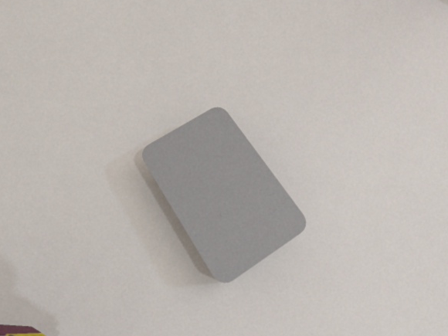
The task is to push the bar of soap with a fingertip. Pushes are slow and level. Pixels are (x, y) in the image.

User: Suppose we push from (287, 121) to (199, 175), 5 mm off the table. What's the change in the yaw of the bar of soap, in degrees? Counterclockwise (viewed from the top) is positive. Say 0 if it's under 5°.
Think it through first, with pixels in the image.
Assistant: In the image, it goes mostly left.
The center of mass is at (221, 192).
The push's line passes above the center of mass.
Pushing left, above the center of mass, turns it counterclockwise.
Answer: 38
